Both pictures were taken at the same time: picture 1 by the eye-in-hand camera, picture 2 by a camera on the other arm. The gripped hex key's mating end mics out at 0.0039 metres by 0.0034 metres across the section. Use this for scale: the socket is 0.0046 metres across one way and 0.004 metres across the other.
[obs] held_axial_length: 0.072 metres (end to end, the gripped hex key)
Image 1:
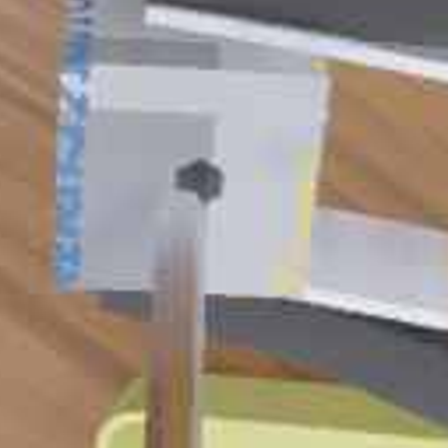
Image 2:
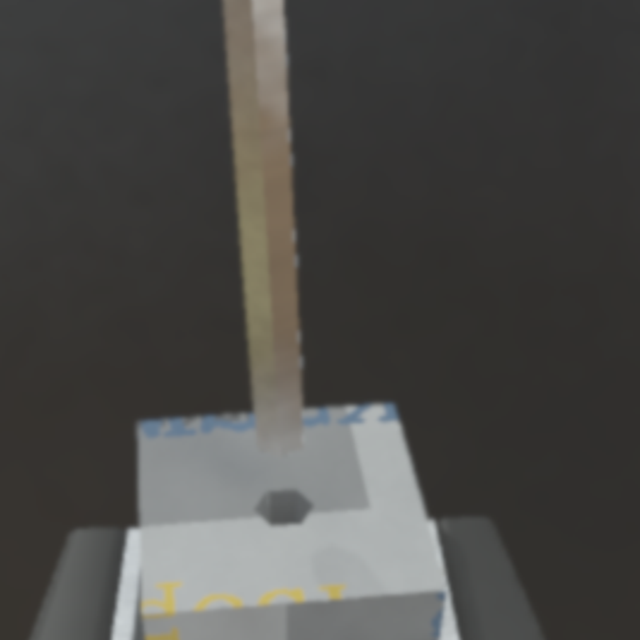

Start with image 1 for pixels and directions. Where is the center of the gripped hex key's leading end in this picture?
(181, 207)

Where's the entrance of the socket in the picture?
(199, 183)

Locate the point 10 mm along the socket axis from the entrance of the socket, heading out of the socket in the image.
(203, 236)

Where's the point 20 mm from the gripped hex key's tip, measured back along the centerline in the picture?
(177, 337)

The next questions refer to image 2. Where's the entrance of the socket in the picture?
(284, 507)

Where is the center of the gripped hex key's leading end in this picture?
(280, 443)

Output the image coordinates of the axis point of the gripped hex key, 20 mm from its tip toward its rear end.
(265, 195)

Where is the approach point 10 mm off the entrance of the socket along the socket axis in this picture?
(282, 400)

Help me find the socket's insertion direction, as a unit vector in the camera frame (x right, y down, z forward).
[-0.01, 0.68, 0.73]

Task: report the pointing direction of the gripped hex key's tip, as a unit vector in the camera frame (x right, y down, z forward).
[0.04, 0.70, 0.71]

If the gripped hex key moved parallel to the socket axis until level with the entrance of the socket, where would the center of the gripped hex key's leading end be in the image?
(281, 493)

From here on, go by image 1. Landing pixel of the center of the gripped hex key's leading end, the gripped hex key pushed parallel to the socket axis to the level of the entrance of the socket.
(180, 182)

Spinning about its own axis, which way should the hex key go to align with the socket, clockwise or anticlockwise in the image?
It should go clockwise.

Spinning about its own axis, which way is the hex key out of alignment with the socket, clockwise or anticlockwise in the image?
It's out anticlockwise.

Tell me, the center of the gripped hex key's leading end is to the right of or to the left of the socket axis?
left

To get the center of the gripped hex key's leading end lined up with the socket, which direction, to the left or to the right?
right

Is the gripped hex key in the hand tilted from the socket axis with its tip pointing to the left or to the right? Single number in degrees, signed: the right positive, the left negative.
+2.2

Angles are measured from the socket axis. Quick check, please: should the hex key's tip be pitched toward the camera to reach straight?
No

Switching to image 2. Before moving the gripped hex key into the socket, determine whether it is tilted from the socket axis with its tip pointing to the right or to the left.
right
